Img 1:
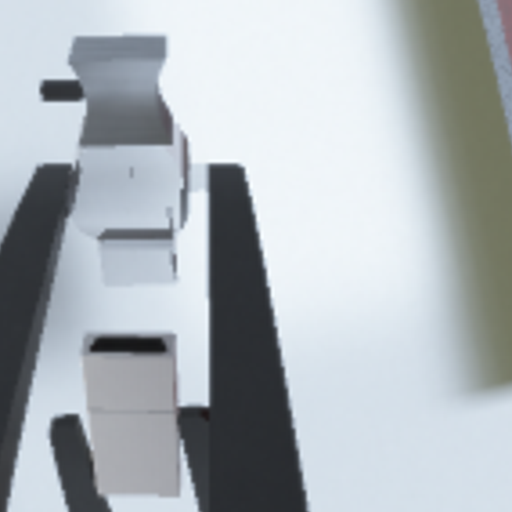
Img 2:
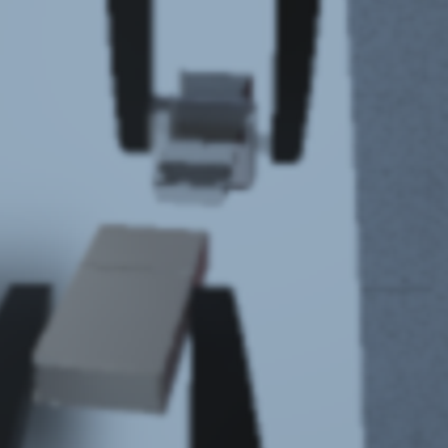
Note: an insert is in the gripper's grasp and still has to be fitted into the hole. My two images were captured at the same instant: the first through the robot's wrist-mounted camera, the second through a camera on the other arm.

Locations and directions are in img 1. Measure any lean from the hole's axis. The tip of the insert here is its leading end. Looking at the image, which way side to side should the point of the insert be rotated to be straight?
Left
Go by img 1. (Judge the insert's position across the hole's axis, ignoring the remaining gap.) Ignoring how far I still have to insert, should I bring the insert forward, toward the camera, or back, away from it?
I should bring it back.
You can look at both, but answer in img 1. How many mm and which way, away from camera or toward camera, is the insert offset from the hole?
2.2 mm toward the camera.
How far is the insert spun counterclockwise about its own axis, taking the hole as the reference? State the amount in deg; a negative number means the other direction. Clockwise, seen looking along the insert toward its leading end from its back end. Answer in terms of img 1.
1
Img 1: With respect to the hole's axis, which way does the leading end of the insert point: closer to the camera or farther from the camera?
farther
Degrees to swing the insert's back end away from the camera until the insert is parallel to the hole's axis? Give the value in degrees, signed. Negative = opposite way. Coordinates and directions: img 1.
3
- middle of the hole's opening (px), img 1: (128, 344)
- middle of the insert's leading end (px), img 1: (141, 280)
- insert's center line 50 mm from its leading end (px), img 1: (120, 65)
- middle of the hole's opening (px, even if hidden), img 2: (153, 247)
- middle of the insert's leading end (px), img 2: (189, 197)
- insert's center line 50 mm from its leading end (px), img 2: (214, 98)
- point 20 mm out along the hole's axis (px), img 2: (171, 202)
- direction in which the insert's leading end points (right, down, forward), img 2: [-0.11, 0.34, -0.93]
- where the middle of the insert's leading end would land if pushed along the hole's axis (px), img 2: (173, 240)
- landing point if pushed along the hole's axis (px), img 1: (145, 350)
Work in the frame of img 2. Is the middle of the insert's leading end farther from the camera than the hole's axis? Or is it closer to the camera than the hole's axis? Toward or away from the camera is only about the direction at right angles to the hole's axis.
closer
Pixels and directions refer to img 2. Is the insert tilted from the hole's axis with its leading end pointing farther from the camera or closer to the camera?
farther
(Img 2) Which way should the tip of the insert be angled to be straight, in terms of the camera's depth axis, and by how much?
Toward the camera, 2°
